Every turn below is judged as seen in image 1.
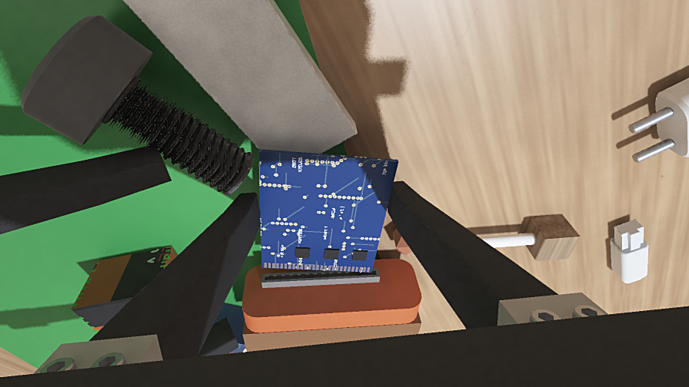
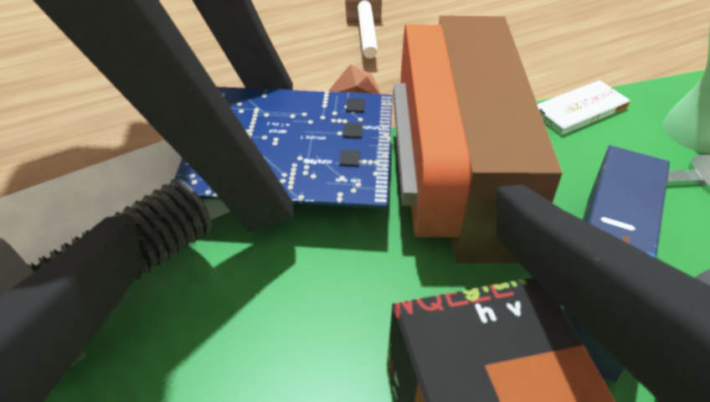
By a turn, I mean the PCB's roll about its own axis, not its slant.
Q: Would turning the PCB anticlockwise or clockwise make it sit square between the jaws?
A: anticlockwise

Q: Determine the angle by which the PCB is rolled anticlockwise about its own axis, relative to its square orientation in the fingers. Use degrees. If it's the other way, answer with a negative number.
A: -3
